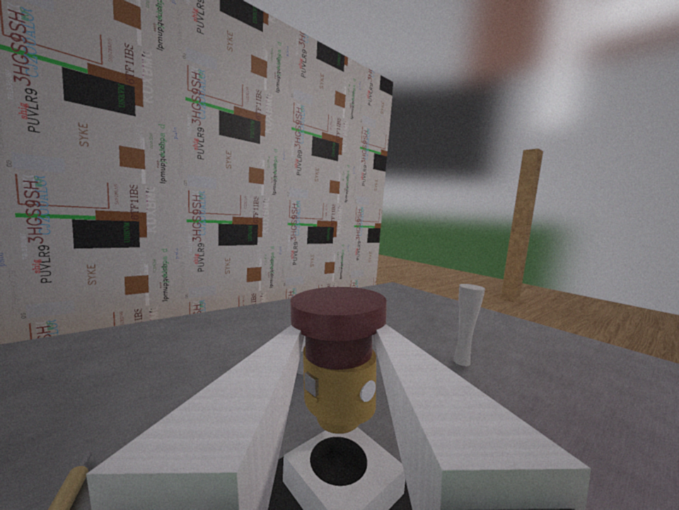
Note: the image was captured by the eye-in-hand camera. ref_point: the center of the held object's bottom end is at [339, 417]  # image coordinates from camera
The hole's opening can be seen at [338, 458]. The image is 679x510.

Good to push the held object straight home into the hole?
Not yet. Swing the held object's back end 4.2° to the right, pivoting on its leading end. Move the held object 1.5 mm to the right and 16.7 mm nearer to the camera. Then slide it straight in.

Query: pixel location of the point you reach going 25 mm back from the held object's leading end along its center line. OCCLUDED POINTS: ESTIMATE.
[339, 381]

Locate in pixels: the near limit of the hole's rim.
[336, 485]

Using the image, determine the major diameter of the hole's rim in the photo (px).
56 px

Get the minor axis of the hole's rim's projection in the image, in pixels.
48 px

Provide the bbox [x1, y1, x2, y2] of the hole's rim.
[310, 437, 366, 485]

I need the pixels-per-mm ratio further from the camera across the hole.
1.4

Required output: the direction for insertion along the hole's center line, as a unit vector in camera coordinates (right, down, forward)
[-0.07, 0.99, 0.14]

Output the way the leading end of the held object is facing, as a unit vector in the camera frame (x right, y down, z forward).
[0.01, 0.99, 0.14]

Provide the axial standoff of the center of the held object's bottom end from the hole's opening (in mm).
14.1 mm

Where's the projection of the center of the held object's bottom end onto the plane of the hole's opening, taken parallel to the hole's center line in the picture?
[337, 437]

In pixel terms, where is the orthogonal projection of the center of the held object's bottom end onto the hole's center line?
[340, 437]

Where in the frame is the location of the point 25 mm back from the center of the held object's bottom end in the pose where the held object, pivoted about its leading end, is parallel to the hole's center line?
[341, 381]
